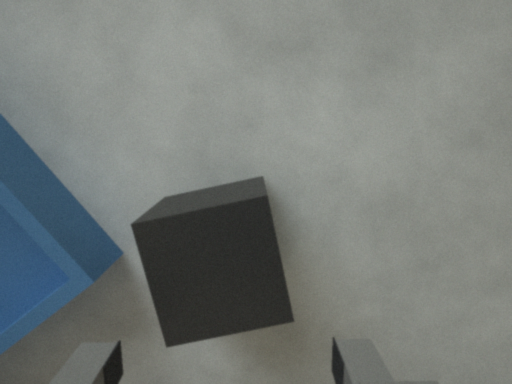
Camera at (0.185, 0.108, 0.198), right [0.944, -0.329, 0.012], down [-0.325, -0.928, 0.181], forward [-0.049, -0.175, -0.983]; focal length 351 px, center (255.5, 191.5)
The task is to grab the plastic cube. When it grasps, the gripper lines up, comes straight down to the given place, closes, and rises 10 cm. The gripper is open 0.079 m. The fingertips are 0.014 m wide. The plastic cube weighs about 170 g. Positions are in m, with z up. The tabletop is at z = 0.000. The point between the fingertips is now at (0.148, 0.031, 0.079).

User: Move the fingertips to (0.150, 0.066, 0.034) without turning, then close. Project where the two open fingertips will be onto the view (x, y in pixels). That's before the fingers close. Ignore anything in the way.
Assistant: (130, 235) and (293, 233)

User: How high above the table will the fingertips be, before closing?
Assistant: 0.034 m

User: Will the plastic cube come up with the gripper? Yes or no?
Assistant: Yes

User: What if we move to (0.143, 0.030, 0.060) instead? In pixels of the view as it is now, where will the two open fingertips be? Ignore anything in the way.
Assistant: (127, 333) and (310, 331)

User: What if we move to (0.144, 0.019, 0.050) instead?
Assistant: (147, 342) and (317, 340)

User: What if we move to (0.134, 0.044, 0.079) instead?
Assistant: (75, 339) and (287, 337)

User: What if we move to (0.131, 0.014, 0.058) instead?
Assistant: (119, 371) and (296, 368)
